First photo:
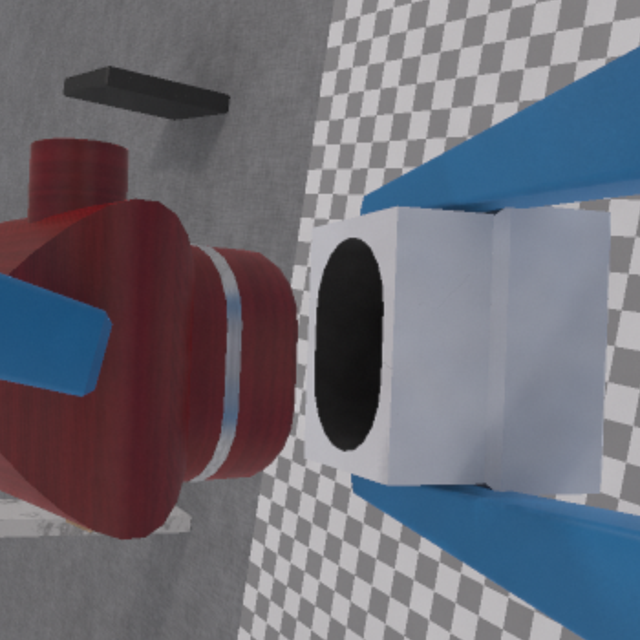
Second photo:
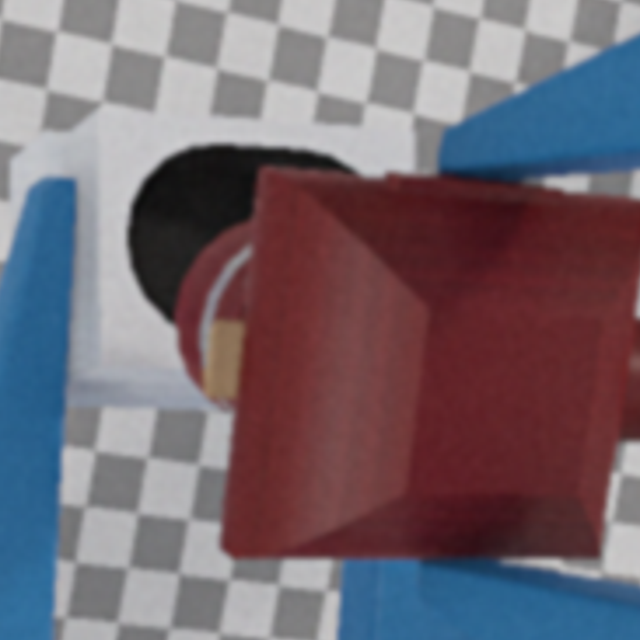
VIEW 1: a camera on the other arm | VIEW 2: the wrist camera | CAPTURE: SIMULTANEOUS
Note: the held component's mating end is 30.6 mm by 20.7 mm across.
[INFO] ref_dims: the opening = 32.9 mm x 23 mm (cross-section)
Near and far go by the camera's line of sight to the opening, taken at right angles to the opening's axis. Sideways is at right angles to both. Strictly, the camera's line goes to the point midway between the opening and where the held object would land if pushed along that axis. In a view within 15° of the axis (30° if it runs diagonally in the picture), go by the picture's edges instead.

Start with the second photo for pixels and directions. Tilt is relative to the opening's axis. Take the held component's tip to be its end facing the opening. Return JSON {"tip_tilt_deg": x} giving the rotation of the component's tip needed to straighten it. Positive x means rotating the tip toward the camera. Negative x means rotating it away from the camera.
{"tip_tilt_deg": 6.8}
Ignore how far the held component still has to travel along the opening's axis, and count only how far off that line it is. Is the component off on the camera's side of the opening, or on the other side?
the camera's side
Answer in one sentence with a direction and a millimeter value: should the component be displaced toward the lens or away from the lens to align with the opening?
It should be displaced 7 mm away from the lens.
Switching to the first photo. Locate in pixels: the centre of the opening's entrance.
(346, 344)
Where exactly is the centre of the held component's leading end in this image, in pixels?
(249, 363)
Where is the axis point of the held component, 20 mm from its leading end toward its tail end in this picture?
(120, 362)
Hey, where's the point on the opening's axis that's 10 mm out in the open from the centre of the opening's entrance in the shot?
(286, 342)
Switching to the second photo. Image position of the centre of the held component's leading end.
(312, 318)
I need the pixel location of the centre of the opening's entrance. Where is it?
(263, 243)
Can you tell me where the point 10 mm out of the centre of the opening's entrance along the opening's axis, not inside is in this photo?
(298, 228)
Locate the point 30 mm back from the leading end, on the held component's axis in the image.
(448, 379)
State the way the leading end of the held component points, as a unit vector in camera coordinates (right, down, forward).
[-0.30, -0.20, 0.93]
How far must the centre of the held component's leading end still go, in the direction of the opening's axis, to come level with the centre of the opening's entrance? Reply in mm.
20 mm
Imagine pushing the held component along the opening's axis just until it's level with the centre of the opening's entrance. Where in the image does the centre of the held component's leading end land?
(240, 342)
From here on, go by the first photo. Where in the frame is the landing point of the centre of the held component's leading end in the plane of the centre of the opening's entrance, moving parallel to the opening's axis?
(381, 367)
